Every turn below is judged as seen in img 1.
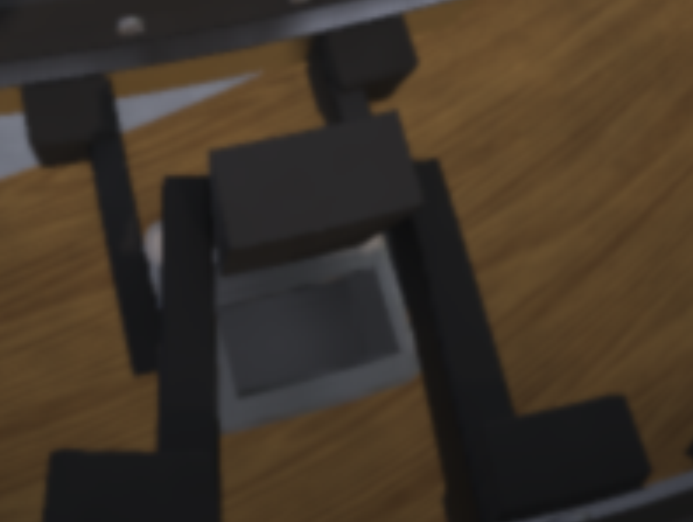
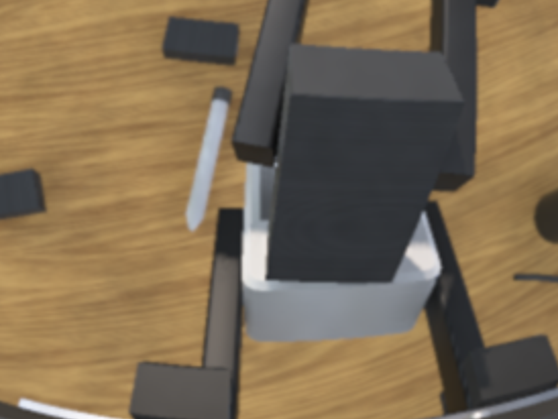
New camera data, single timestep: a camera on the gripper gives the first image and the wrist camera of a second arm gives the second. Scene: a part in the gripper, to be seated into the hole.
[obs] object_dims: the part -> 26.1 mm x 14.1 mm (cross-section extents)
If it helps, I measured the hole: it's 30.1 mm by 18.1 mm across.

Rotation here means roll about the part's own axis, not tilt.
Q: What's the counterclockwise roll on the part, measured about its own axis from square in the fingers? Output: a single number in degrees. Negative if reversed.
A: 9
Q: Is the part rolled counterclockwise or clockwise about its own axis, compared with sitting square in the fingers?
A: counterclockwise
